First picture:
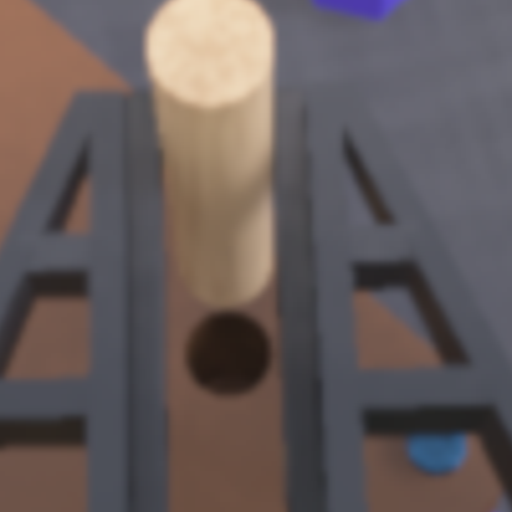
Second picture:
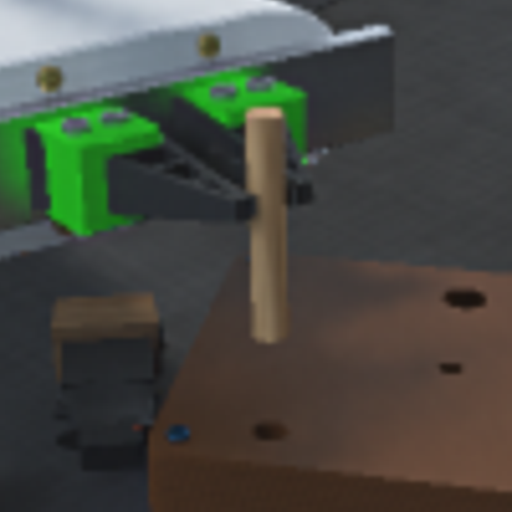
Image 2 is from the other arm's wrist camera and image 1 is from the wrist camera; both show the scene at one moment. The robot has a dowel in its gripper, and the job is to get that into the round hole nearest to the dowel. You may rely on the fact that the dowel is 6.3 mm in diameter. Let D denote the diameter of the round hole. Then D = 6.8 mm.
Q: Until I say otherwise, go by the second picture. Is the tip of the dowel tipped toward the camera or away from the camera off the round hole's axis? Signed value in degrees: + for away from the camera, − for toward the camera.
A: -4

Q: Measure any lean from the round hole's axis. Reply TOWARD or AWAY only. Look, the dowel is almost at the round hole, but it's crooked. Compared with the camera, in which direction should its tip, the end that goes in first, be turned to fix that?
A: AWAY

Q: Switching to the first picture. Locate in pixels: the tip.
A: (225, 260)

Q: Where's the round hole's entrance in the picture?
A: (228, 353)

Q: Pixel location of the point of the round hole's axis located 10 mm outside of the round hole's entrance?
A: (226, 310)

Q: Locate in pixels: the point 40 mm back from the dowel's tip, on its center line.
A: (210, 48)

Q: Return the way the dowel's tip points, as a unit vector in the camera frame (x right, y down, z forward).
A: [0.03, 0.46, 0.89]

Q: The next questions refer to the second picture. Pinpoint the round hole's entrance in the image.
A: (270, 431)

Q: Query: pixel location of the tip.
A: (271, 334)

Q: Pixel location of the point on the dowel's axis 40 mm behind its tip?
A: (264, 115)

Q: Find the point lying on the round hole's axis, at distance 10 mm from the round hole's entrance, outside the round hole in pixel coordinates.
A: (270, 384)

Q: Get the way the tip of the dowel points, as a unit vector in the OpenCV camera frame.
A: [0.03, 0.89, 0.46]

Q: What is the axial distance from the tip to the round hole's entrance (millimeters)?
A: 20 mm

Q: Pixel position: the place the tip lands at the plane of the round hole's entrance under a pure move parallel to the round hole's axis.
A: (269, 431)

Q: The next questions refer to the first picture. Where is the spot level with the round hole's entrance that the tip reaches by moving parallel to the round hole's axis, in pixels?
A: (229, 352)

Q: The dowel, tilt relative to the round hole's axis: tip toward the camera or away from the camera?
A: away

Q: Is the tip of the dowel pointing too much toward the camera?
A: No
